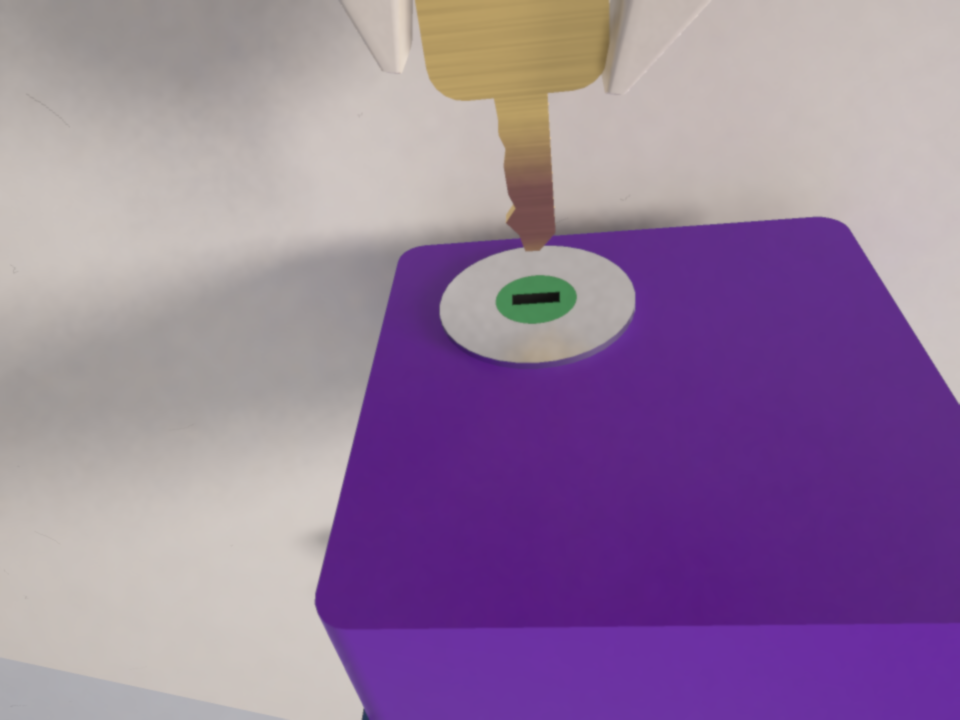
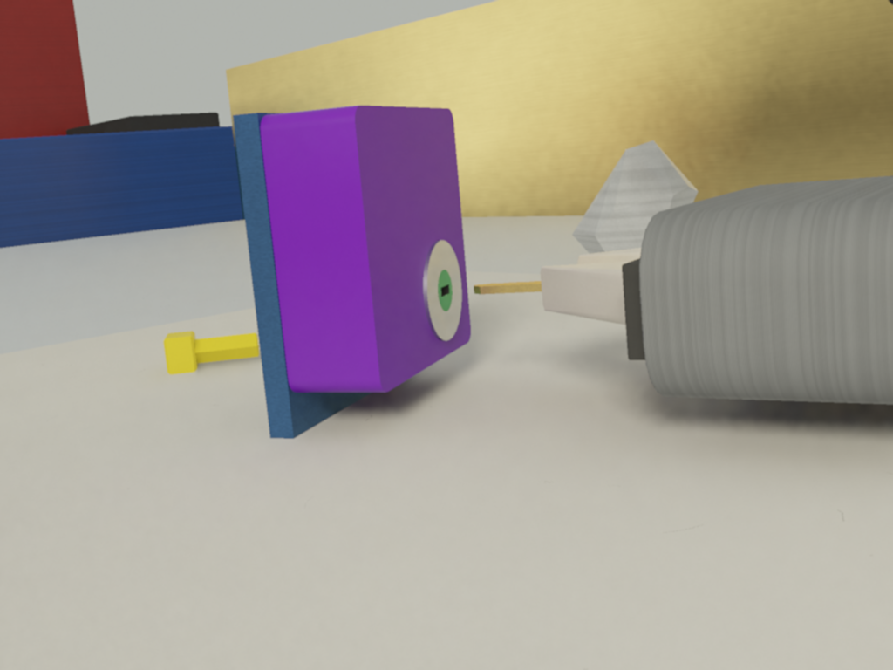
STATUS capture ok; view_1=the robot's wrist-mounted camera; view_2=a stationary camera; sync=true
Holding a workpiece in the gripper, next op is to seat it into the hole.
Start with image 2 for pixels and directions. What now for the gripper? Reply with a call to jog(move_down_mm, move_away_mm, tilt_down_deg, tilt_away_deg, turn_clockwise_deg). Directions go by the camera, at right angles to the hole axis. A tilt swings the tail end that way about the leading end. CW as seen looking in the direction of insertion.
jog(0.1, 0.2, 0, 0, 0)
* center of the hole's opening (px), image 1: x=535, y=298
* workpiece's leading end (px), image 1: x=532, y=246
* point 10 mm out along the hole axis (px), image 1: x=531, y=246
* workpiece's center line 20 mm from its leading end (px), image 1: x=522, y=122
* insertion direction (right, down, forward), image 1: [0.12, 0.75, 0.65]
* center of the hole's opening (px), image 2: x=445, y=290
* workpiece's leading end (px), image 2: x=474, y=289
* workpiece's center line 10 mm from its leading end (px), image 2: x=505, y=287
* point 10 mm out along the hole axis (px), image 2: x=475, y=289
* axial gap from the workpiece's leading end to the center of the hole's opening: 10.0 mm
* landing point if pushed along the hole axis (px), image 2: x=444, y=290
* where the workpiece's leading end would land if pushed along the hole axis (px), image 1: x=537, y=298
